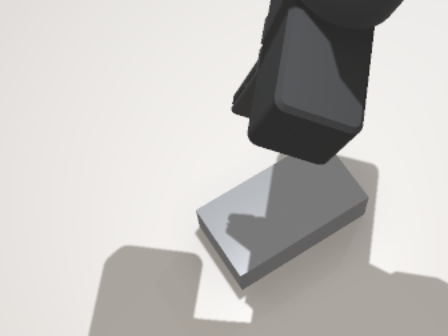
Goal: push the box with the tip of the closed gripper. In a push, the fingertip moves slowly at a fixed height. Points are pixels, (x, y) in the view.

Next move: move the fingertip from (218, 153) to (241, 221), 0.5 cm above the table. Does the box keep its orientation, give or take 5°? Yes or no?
No
